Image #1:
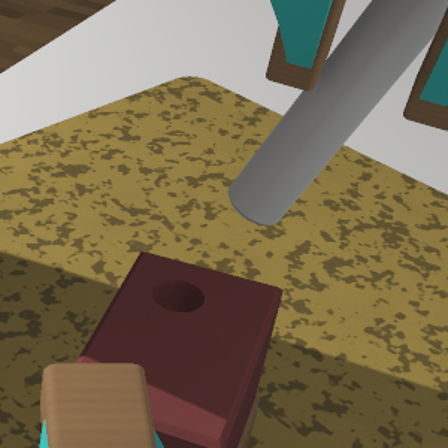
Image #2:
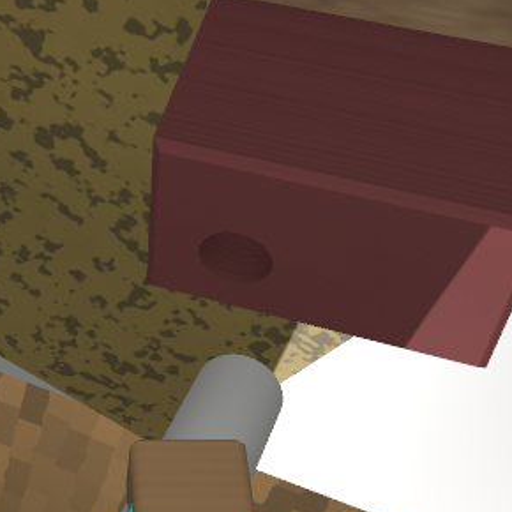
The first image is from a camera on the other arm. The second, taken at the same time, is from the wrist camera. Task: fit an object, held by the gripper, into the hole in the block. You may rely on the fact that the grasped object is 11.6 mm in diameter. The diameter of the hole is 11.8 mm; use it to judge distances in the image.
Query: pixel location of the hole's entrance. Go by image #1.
(178, 295)
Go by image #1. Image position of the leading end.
(250, 208)
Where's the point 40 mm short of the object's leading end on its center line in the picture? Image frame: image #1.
(385, 40)
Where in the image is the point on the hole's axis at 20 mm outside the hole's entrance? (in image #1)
(191, 222)
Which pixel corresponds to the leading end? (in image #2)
(241, 388)
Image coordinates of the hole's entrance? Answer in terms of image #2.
(235, 258)
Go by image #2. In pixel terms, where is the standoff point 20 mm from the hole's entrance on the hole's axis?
(202, 357)
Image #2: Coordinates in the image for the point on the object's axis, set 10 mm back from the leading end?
(221, 428)
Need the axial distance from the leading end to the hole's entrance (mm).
31.8 mm
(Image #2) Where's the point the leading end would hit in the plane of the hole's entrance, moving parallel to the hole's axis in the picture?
(293, 217)
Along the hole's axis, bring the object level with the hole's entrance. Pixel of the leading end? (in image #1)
(223, 330)
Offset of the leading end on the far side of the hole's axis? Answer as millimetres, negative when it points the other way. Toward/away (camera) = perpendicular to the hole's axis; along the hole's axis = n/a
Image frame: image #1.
-9.4
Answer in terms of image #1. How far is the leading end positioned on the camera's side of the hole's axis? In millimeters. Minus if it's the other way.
+9.4
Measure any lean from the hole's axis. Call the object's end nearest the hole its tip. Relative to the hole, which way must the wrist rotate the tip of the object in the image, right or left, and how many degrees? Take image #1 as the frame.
Right, 23 degrees
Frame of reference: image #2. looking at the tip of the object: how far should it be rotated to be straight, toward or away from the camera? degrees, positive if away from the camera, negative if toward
-22°
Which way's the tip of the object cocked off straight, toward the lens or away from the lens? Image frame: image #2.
Away
